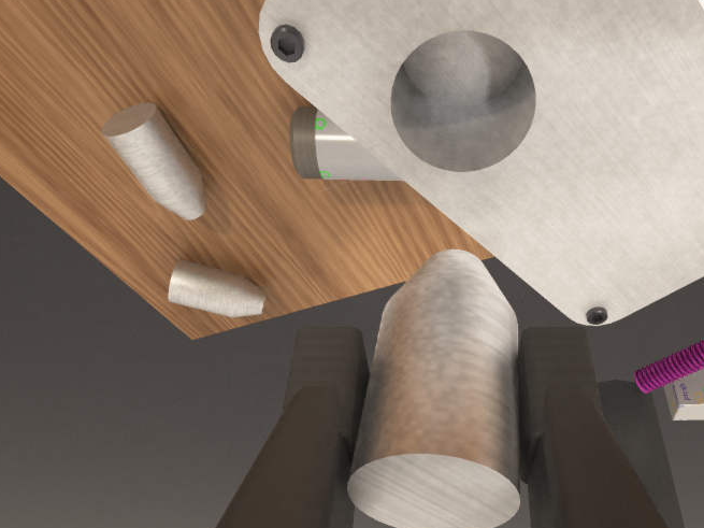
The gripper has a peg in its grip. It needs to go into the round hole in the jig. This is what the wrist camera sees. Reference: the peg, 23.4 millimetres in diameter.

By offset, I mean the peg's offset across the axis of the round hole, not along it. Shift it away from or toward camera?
Toward
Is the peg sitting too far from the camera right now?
Yes
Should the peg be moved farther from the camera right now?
No
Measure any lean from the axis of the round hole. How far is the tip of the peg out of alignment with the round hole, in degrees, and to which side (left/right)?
3 degrees, right
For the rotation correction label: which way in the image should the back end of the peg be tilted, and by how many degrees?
Right, 3°
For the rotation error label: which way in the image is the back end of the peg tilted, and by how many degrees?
Left, 3°
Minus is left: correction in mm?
1.3 mm
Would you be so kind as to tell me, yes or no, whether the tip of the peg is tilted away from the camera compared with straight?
Yes
